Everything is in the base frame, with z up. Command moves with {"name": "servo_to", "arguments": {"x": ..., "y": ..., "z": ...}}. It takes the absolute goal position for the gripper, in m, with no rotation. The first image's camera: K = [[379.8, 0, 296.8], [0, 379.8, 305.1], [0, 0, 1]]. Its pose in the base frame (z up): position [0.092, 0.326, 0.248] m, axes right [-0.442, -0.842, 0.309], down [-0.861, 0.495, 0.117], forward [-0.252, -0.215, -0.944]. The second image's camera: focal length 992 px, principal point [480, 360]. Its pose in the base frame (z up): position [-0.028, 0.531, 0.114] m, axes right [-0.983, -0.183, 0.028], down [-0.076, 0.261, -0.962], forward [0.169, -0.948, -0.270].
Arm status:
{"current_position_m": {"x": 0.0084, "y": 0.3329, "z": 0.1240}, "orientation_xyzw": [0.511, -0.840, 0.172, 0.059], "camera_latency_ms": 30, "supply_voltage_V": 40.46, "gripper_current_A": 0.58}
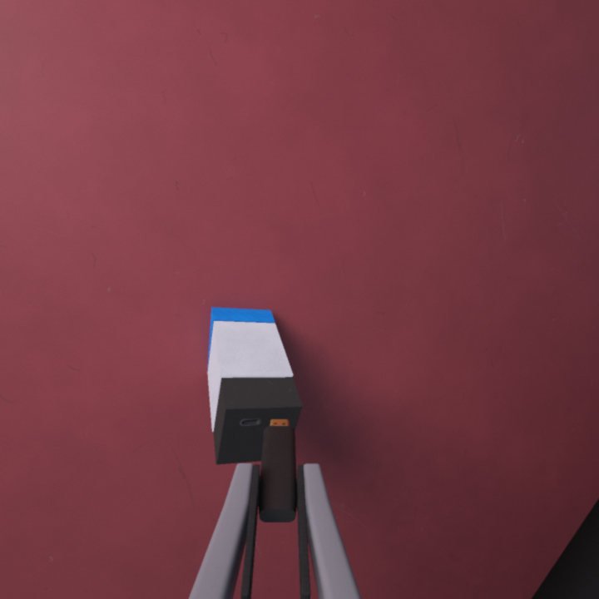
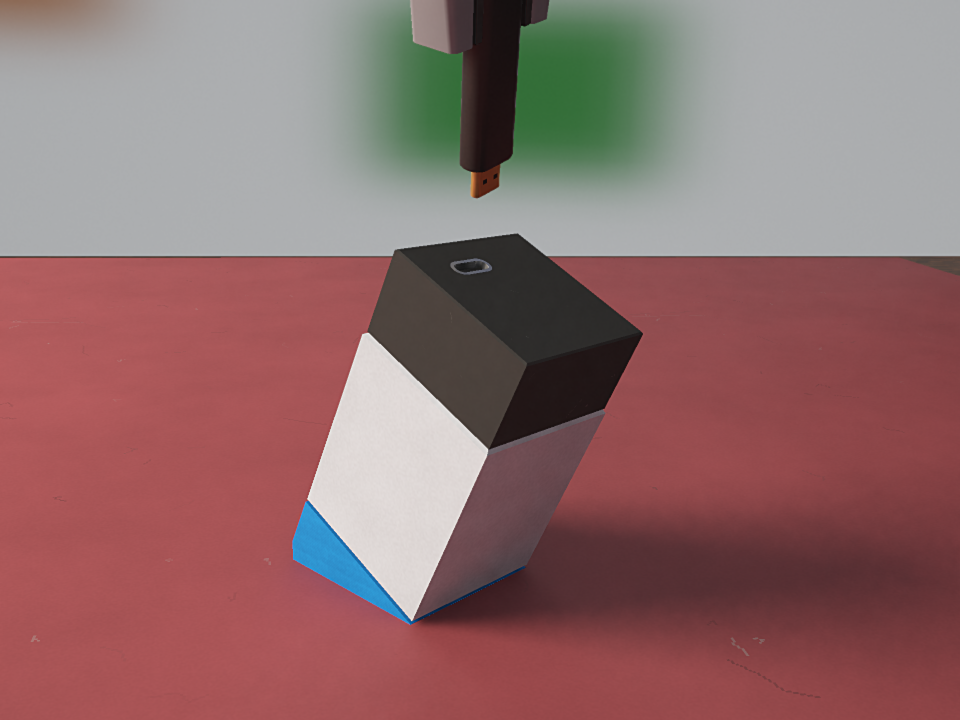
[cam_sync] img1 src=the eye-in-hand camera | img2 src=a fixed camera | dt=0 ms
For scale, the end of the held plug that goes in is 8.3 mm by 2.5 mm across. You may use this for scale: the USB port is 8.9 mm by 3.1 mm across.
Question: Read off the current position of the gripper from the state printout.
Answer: {"x": 0.0084, "y": 0.3329, "z": 0.1240}
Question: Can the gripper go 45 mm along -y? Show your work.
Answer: Now at {"x": 0.0084, "y": 0.3329, "z": 0.1240}
Move by {"x": 0.0000, "y": -0.0450, "z": 0.0000}
x: 0.0084 + 0.0000 = 0.0084
y: 0.3329 - 0.0450 = 0.2879
z: 0.1240 + 0.0000 = 0.1240
Answer: {"name": "servo_to", "arguments": {"x": 0.0084, "y": 0.2879, "z": 0.1240}}
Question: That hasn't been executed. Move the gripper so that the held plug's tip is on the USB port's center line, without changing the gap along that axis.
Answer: {"name": "servo_to", "arguments": {"x": 0.0051, "y": 0.3467, "z": 0.1192}}
